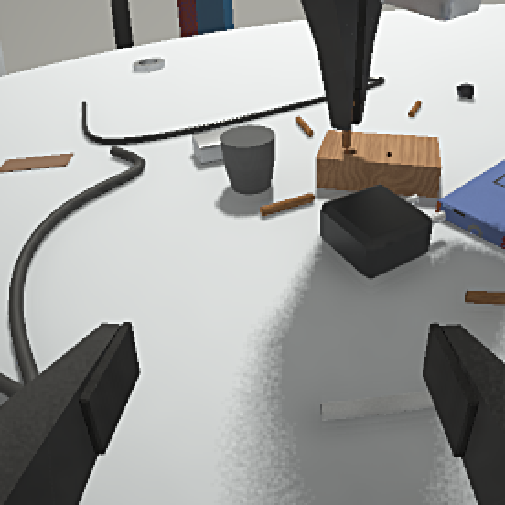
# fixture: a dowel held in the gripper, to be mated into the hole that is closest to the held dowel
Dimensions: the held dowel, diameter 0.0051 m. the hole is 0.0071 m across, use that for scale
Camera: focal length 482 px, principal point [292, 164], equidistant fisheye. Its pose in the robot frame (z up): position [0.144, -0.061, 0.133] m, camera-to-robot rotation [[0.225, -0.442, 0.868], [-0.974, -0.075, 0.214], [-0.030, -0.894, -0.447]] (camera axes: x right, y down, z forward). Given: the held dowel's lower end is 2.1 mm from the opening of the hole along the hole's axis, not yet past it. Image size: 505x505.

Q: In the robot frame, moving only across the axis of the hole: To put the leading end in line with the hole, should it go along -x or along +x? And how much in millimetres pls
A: Unclear from this view: somewhere between 6.0 mm -x and 4.0 mm +x. I'd look again from closer, or from another side.
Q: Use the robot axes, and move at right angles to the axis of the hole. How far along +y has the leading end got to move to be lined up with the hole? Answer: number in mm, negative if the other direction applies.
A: -2.4
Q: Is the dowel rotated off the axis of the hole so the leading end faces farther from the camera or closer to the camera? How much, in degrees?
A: Unclear from this view: somewhere between 2.0 degrees closer and 50.0 degrees farther. I'd look again from closer, or from another side.
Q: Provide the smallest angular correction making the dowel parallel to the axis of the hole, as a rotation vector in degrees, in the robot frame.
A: [-3, 9, 0]
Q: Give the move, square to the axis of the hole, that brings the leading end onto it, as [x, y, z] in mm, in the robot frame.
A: [-1.4, -2.4, 0.0]
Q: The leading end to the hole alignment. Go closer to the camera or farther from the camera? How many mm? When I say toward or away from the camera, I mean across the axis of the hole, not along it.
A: Can't tell exactly from this view: probably between 8.0 mm closer and 3.0 mm farther. I'd look again from closer, or from another side.
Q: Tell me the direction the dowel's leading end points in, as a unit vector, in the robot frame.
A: [0.16, 0.06, -0.99]
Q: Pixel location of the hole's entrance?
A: [350, 151]
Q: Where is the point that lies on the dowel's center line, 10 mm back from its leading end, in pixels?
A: [347, 131]
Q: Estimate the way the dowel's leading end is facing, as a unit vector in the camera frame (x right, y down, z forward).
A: [0.01, 0.81, 0.59]
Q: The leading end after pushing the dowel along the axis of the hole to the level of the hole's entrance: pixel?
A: [346, 150]
